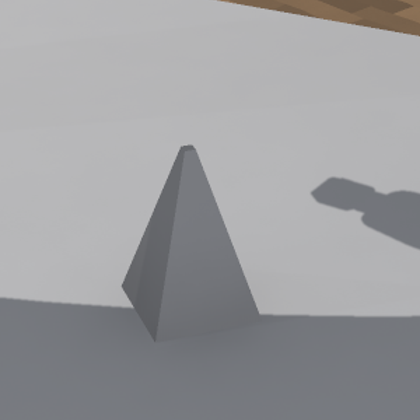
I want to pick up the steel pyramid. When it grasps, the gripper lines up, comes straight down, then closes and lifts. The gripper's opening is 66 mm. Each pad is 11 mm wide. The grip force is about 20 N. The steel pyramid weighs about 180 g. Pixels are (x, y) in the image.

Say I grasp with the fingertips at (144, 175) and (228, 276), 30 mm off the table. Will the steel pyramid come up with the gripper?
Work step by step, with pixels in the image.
Way in: clear.
The fingers overlap it by 23 mm from their tips.
Width at the pads: 16 mm
Once gripped, the pads press on it about 15° from head-on.
Weight: about 180 g
Center of mass: (189, 262), 3 mm horizontally from the middle of where it's gripped
The pads can hold that.
Answer: Yes.
